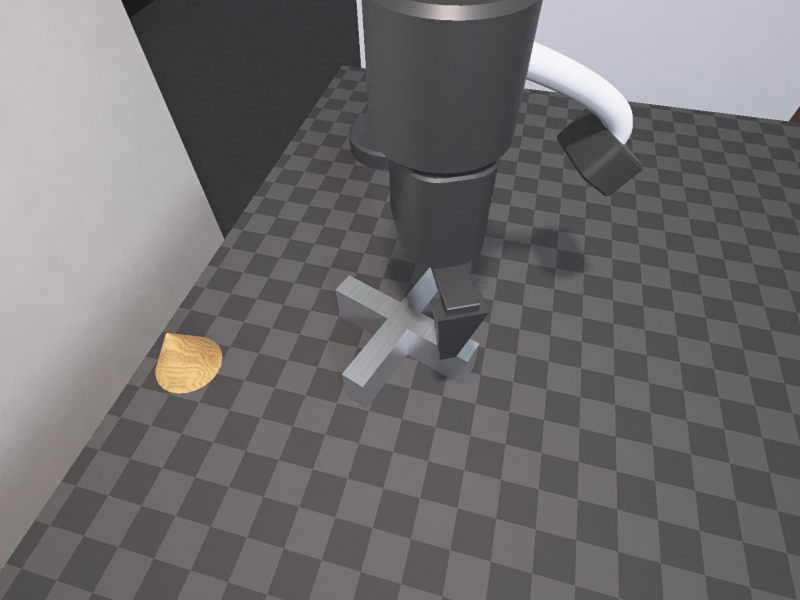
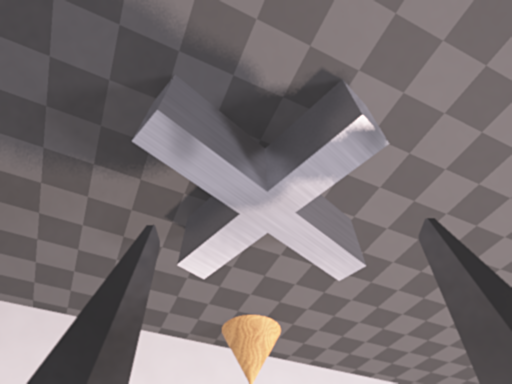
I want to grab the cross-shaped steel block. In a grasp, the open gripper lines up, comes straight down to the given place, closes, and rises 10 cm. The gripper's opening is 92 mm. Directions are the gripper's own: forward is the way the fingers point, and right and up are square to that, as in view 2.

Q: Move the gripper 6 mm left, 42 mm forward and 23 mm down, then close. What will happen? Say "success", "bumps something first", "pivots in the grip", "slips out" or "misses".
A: success

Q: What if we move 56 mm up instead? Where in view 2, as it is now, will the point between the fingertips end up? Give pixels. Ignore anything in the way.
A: (297, 67)

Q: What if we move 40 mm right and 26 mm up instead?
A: (425, 166)

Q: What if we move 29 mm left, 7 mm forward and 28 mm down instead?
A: (215, 267)

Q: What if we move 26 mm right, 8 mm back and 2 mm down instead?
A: (369, 250)

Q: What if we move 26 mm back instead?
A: (296, 296)

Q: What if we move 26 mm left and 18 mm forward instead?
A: (218, 198)
